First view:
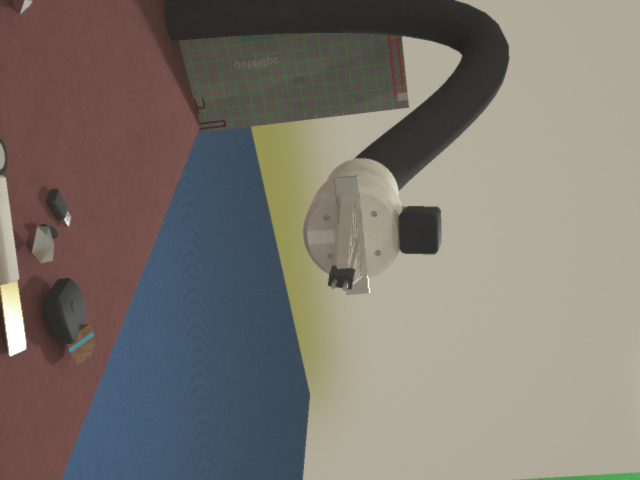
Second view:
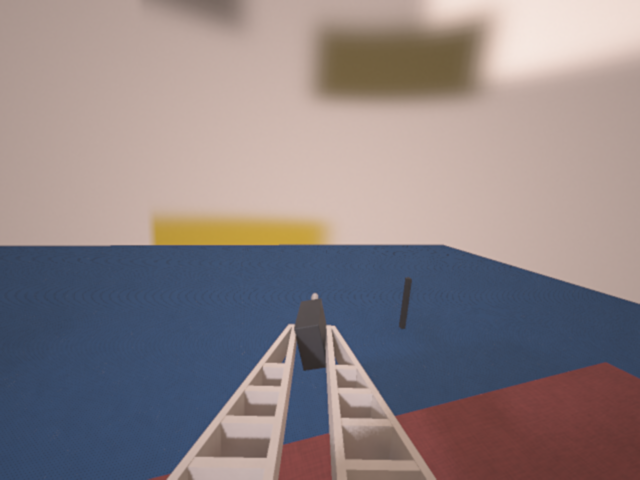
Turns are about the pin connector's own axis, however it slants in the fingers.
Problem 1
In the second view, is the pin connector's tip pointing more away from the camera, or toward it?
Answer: away

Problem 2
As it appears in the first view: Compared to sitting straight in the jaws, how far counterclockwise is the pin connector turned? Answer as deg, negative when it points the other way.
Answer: -14

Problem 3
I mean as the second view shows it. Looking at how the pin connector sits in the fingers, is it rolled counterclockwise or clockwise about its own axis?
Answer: counterclockwise
